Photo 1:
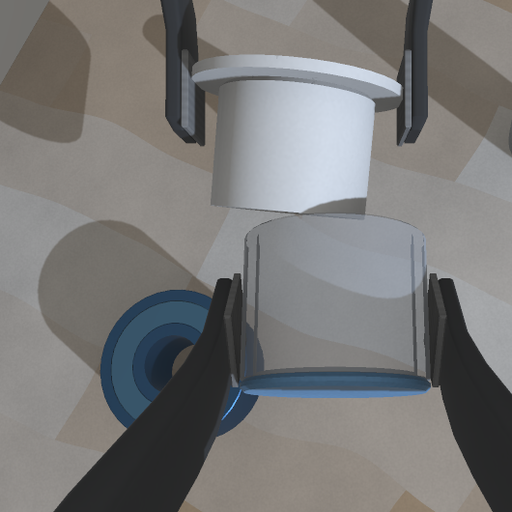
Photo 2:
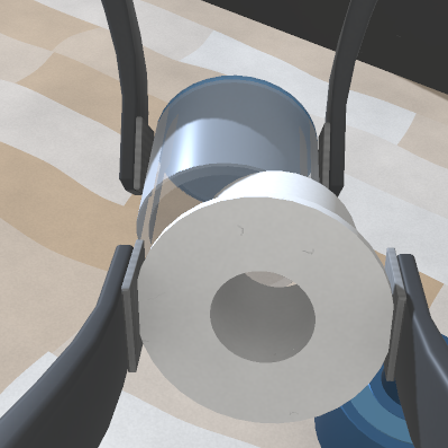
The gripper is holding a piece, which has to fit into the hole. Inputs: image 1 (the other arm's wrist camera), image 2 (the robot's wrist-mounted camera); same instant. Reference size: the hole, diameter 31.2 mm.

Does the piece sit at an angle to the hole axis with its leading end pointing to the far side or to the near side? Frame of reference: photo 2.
far side
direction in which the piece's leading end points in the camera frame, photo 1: [-0.09, 0.99, 0.08]
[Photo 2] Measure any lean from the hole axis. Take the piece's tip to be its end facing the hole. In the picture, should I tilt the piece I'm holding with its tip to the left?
Yes
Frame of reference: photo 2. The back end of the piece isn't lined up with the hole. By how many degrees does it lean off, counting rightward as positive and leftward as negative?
-5.7°
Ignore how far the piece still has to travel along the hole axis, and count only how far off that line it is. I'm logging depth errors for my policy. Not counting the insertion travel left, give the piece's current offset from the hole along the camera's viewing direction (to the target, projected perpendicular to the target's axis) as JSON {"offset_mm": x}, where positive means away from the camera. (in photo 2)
{"offset_mm": -3}
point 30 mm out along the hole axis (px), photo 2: (218, 363)
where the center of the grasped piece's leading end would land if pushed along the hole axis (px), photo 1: (287, 237)
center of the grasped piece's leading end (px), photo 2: (277, 247)
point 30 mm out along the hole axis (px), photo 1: (335, 105)
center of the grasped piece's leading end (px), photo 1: (288, 212)
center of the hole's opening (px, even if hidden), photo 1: (335, 241)
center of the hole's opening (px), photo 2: (228, 237)
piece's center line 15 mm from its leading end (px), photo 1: (294, 136)
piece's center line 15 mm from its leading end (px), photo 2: (268, 286)
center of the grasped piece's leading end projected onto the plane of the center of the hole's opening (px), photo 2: (277, 229)
